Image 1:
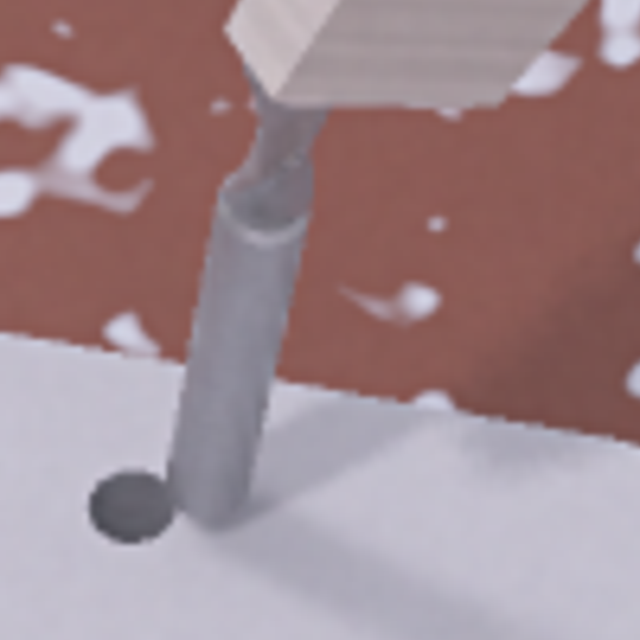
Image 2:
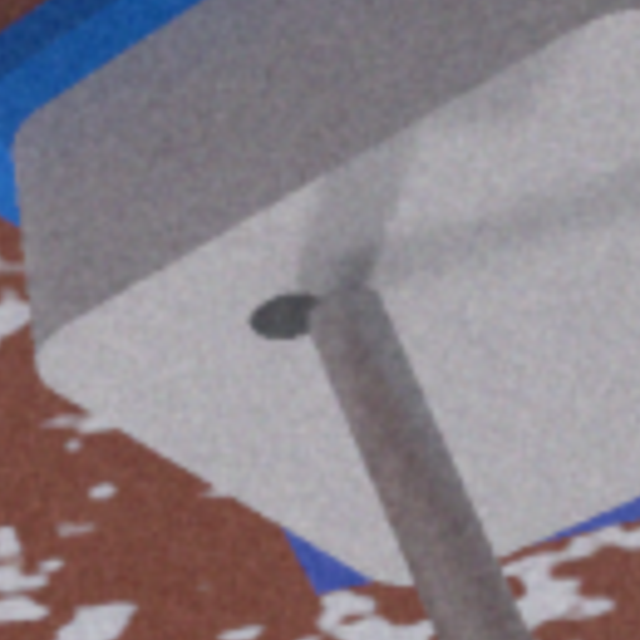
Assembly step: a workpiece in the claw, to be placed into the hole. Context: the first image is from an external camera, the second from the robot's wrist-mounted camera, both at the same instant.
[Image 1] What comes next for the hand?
Tilt the workpiece's rear end 7° left and 6° away from the camera, pivoting on its leading end. Move the workpiece 4.8 mm left. Then push it straight in.
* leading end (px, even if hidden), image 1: [206, 487]
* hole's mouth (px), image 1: [132, 506]
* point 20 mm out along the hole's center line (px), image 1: [115, 319]
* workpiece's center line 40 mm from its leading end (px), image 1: [275, 147]
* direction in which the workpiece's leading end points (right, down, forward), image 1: [-0.15, 0.40, 0.90]
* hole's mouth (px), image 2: [288, 316]
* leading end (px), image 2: [341, 307]
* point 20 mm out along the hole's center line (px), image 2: [329, 550]
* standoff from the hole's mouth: 2.3 mm
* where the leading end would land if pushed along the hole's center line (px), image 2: [336, 281]
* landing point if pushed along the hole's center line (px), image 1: [207, 507]
